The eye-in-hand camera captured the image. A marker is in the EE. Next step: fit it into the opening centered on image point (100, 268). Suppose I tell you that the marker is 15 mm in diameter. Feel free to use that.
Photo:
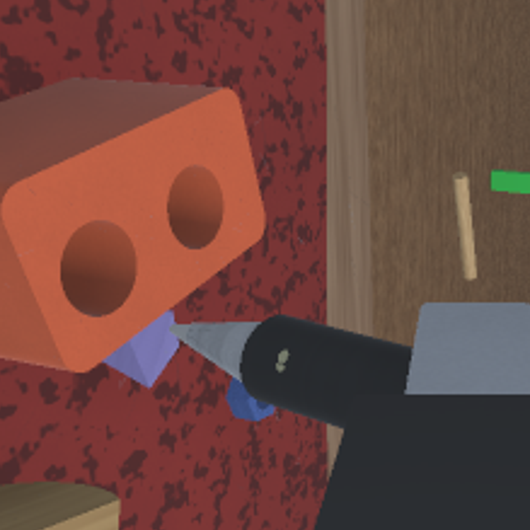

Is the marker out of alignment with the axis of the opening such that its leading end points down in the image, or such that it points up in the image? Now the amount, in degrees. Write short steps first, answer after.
Leading end at (172, 328)
50 mm back along its center line: (387, 391)
If it were straight, that would be at (425, 370)
The difference has a component of 23.2 px down in the image
At about 6.29 px/mm, that's 23.2 / 6.29 = 3.7 mm
Its rear end leans asin(3.7 / 50) = 4° that way, so its leading end points up in the image
Final answer: 4° up

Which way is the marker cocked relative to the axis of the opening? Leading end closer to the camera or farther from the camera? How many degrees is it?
13° farther

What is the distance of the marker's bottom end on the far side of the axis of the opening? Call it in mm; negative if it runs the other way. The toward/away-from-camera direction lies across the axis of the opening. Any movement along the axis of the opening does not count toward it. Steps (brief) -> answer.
Leading end at (172, 328), opening at (100, 268)
Gap along the axis ≈ 11.8 mm
Pushed straight in, it lands at (119, 319)
Its miss has a component of 26.8 px farther from the camera
Scale that way ≈ 4.21 px/mm
Offset = 26.8 / 4.21 = 6.4 mm
Final answer: 6.4
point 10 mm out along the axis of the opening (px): (147, 275)
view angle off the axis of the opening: 46°
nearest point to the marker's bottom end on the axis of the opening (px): (155, 276)
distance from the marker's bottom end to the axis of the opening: 10.8 mm
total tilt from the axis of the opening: 13°
